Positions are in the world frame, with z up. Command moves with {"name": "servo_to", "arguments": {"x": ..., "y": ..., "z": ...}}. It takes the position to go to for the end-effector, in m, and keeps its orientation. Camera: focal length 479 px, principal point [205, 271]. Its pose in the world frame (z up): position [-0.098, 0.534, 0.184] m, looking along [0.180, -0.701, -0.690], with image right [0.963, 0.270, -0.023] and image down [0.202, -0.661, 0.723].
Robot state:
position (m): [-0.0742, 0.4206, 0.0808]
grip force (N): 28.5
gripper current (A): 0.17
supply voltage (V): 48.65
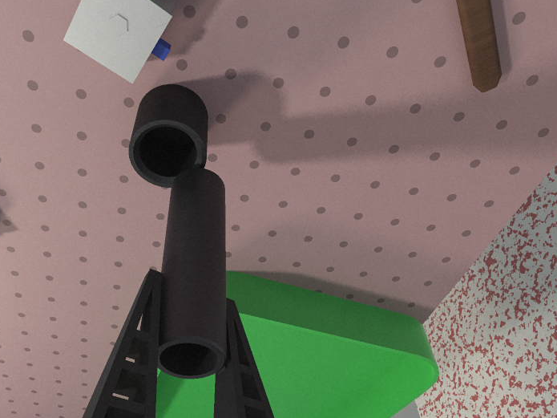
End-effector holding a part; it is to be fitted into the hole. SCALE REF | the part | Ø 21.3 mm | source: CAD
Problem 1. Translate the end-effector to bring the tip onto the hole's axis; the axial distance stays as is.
{"name": "servo_to", "arguments": {"x": -0.0890, "y": 0.4314, "z": 0.0808}}
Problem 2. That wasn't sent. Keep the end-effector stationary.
{"name": "servo_to", "arguments": {"x": -0.0742, "y": 0.4206, "z": 0.0808}}
